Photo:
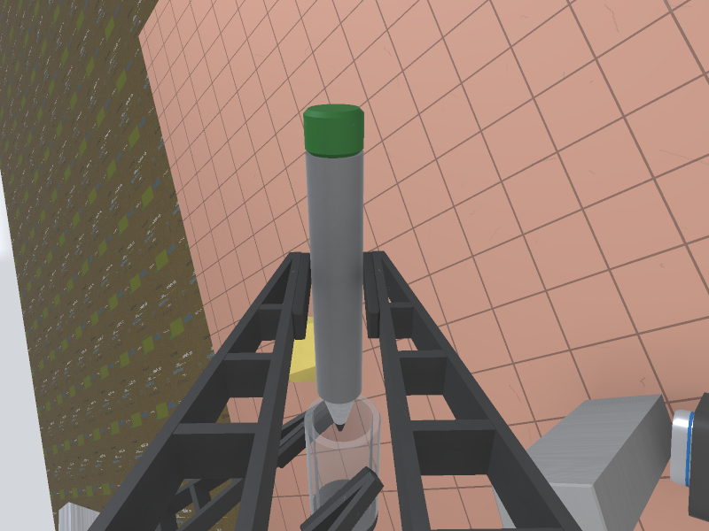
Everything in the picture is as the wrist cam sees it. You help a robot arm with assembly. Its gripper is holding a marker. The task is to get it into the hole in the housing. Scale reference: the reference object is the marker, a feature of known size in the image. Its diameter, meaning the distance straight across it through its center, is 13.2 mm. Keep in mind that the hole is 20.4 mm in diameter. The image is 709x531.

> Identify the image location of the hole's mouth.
(342, 417)
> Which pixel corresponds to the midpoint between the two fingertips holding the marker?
(337, 263)
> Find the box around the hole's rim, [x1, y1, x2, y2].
[312, 395, 373, 441]
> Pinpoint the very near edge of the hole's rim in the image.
(343, 441)
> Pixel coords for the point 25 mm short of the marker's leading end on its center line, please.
(338, 365)
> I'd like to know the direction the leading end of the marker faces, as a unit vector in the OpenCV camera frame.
[0.01, 0.89, 0.45]
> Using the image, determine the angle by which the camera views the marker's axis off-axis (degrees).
43
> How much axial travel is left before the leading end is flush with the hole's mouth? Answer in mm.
5.4 mm
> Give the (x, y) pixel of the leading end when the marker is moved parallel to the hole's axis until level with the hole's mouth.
(340, 442)
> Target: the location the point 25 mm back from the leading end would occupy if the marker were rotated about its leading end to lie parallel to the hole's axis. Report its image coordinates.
(338, 365)
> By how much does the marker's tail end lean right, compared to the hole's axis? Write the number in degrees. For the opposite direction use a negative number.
0
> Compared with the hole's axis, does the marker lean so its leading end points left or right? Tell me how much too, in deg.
0°
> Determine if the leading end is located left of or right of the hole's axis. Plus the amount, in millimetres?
0.8 mm left
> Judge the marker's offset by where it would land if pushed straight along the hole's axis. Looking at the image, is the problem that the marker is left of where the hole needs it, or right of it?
It's left of it.
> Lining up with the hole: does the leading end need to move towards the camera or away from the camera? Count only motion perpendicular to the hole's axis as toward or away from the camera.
away
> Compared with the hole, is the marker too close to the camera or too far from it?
Too close
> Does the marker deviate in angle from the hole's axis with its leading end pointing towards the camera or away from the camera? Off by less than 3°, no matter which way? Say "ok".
ok
